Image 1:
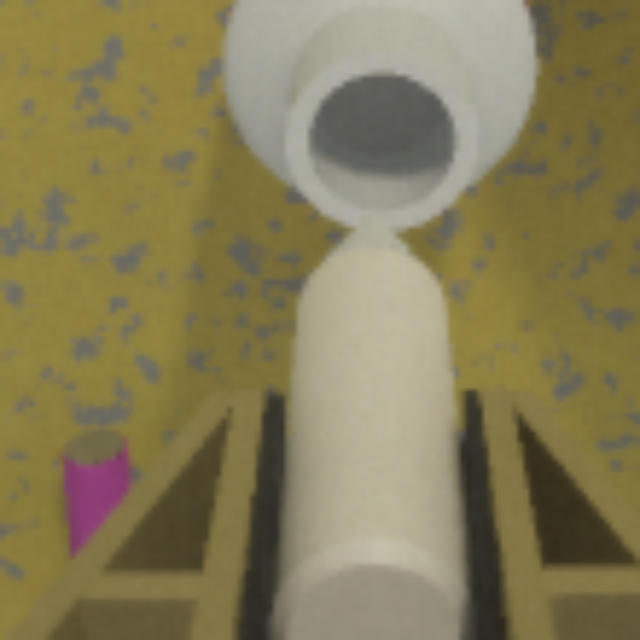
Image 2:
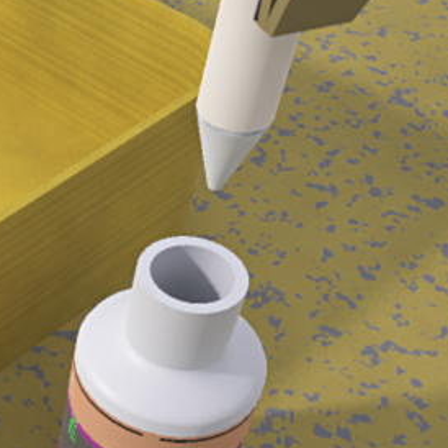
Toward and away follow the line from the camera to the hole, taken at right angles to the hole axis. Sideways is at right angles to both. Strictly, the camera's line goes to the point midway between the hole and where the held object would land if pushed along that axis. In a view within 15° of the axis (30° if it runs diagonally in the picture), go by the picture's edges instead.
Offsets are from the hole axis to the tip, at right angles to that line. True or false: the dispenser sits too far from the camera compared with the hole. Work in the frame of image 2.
False
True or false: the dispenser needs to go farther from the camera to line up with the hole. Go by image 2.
True
